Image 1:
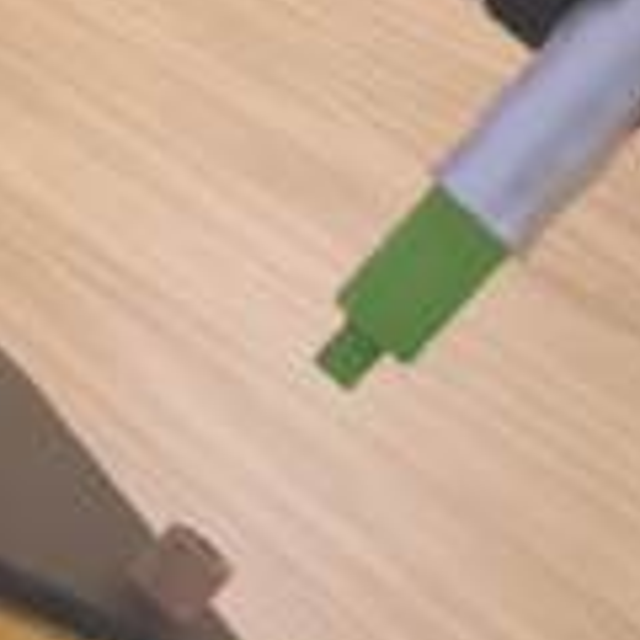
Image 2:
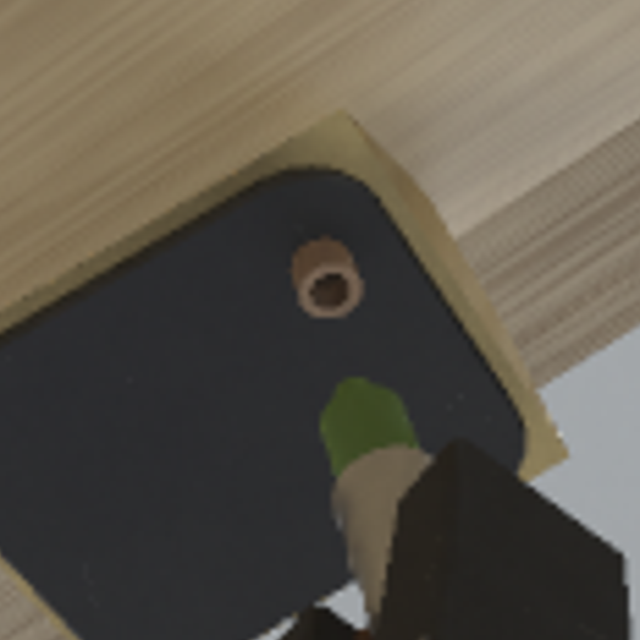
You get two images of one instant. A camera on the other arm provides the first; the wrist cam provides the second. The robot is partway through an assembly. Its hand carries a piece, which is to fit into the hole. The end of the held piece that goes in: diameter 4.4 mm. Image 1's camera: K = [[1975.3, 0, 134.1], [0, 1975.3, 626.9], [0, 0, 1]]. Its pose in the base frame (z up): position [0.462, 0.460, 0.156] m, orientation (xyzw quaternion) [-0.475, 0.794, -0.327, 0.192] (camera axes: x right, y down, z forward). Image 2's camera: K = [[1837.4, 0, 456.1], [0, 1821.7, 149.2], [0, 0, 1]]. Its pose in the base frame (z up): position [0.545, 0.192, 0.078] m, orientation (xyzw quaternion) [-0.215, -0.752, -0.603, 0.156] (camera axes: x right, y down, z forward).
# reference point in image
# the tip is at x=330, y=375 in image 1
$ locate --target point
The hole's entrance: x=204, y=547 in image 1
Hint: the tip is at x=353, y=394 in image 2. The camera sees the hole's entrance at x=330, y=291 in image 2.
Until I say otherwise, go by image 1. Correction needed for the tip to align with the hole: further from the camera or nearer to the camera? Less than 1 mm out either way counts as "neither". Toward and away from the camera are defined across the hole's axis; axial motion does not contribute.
neither
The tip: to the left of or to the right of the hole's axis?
Left
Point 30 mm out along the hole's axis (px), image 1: x=439, y=286
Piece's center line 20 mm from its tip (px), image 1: x=493, y=195
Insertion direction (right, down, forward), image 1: [-0.65, 0.72, 0.24]
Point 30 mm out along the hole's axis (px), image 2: x=384, y=444
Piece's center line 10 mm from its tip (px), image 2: x=373, y=448
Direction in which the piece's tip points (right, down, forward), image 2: [-0.24, -0.43, 0.87]
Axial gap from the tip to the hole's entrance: 18.3 mm
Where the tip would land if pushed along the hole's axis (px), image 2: x=323, y=304
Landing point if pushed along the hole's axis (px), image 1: x=189, y=532
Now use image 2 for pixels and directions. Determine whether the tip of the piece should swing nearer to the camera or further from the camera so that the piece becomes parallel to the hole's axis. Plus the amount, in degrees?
0 deg
